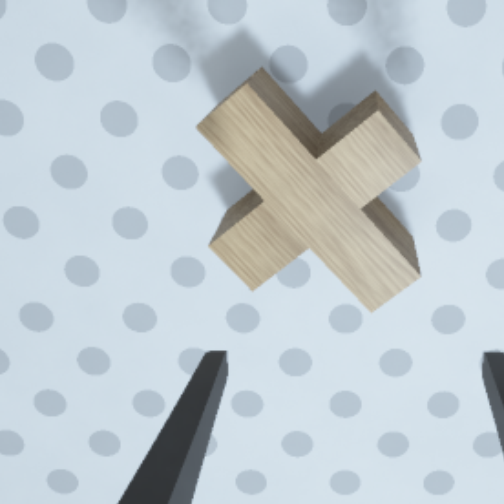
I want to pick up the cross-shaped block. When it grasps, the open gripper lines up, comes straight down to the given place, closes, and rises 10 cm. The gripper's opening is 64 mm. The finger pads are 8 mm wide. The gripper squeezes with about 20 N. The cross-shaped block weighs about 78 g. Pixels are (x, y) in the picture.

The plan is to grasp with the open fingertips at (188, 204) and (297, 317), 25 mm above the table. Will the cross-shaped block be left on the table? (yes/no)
no
